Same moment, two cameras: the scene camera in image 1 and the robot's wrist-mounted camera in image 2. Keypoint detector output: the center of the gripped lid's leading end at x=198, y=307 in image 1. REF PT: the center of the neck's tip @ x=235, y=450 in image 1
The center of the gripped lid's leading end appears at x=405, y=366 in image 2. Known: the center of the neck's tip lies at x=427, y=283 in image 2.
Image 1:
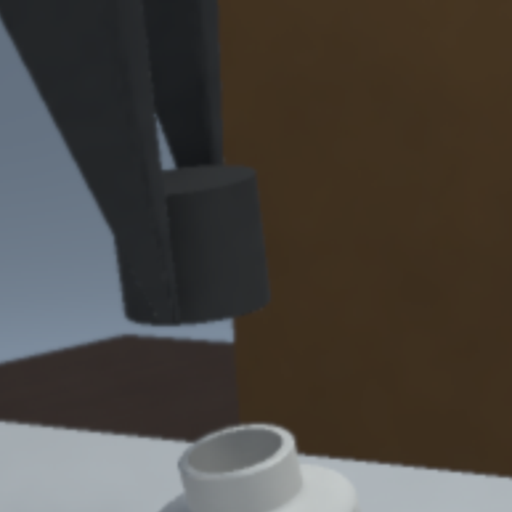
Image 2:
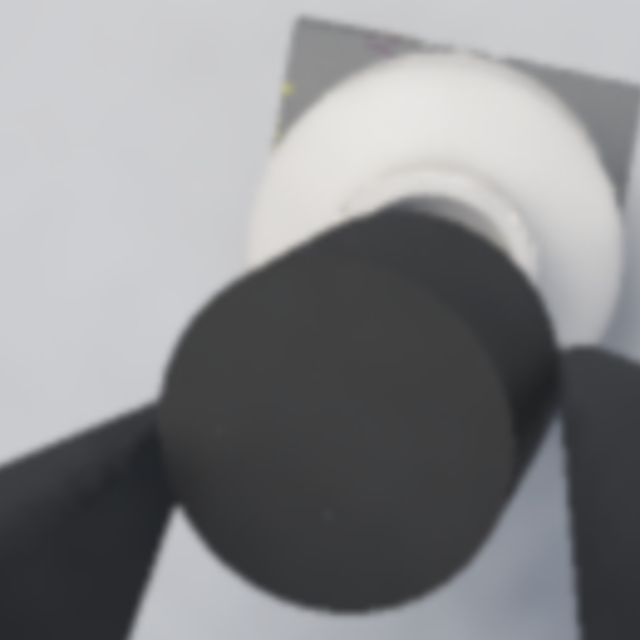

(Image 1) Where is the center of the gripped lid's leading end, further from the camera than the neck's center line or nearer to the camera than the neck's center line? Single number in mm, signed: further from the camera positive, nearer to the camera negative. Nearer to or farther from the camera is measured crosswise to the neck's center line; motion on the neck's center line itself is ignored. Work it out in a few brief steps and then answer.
Image 1: leading end at x=198, y=307, neck at x=235, y=450
Image 2: leading end at x=405, y=366, neck at x=427, y=283
Let g be the gap along the axis, d the offset away from image 1's camera, and s the offset to the right in image 1
s ≈ -0.4 mm
In image 1 it looks 33.0 mm out along the axis: 0.91 g + 0.41 d = 33.0
In image 2 it looks -0.6 mm across the axis (right is positive): -0.77 d - 0.64 s = -0.6
Solving: g = 35.8 mm, d = 1.1 mm
Final answer: 1.1
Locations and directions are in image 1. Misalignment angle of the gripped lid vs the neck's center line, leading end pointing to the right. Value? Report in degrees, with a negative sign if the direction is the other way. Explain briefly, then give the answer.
Leading end at x=198, y=307
20 mm back along its center line: x=186, y=219
If it were straight, that would be at x=177, y=224
The difference has a component of 10.1 px to the right
At about 4.54 px/mm, that's 10.1 / 4.54 = 2.2 mm
Its rear end leans asin(2.2 / 20) = 6° that way, so its leading end points to the left
Final answer: -6
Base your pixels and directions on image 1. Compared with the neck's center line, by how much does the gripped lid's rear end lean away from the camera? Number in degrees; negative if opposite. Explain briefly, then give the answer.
If it were straight, the gripped lid would be seen about 69° from end-on
It's seen about 77° from end-on
Its rear end leans 77 - 69 = 8° further from the camera, so its leading end points nearer to the camera
Final answer: 8
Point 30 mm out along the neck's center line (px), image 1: x=206, y=331
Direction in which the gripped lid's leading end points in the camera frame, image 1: [0.10, 0.94, 0.34]
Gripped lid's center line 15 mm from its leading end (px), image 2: x=369, y=402
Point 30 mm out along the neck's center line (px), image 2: x=415, y=344
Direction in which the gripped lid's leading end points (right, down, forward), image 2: [0.08, -0.16, 0.98]
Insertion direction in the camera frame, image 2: [-0.10, -0.20, 0.98]
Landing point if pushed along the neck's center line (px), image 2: x=421, y=290
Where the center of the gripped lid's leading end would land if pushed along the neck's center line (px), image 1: x=232, y=449
